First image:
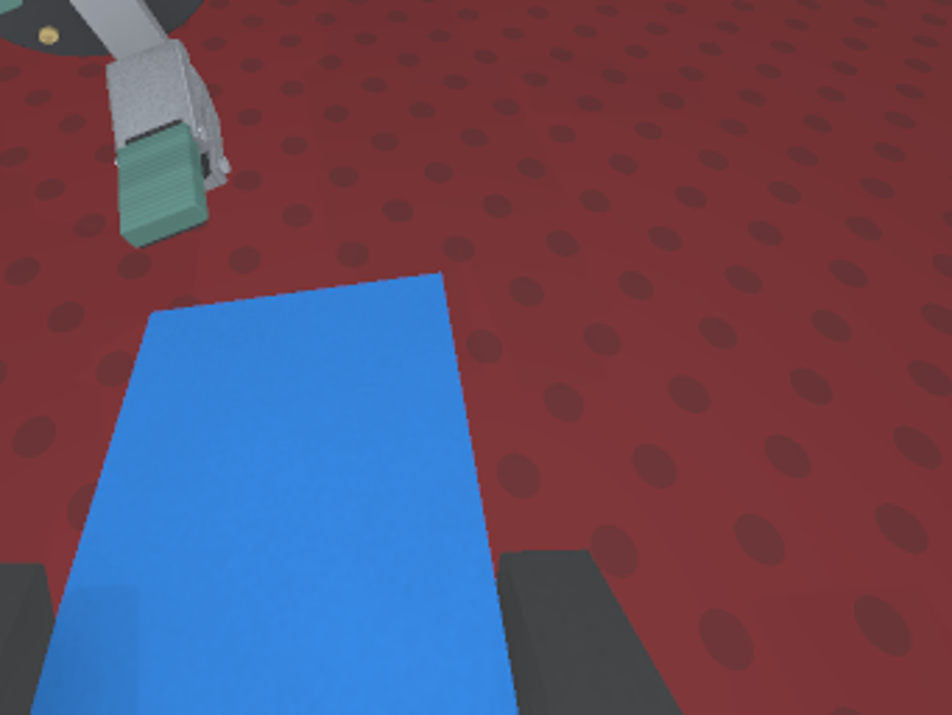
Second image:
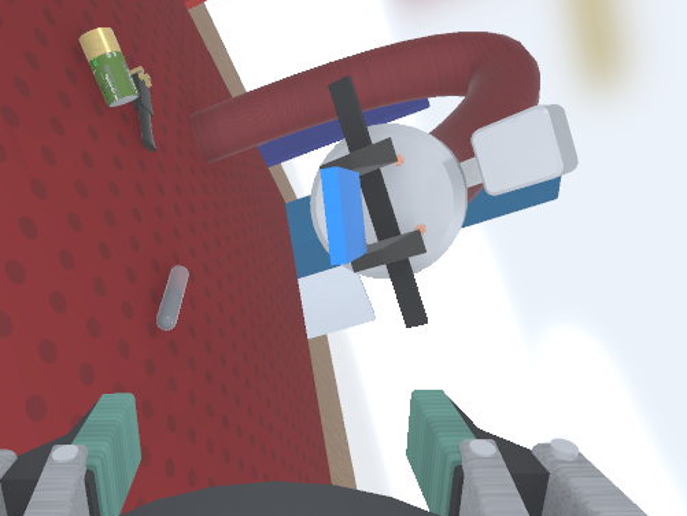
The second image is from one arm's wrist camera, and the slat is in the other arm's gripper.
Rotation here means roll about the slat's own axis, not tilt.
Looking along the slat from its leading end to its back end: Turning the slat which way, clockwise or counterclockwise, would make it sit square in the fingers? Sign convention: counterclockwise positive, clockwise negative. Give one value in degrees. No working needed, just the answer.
12
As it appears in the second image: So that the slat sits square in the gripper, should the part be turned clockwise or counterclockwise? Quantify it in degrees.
12 degrees counterclockwise
